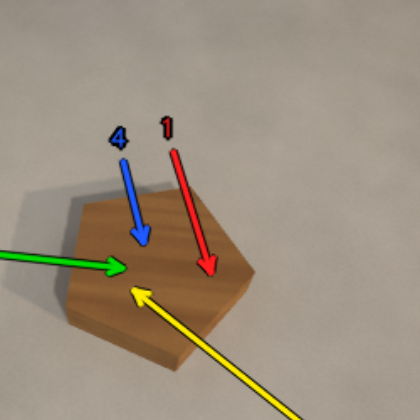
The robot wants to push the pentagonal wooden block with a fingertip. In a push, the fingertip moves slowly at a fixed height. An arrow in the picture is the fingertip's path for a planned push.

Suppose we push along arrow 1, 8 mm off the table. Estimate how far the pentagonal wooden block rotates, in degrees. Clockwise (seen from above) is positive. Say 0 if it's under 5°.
37
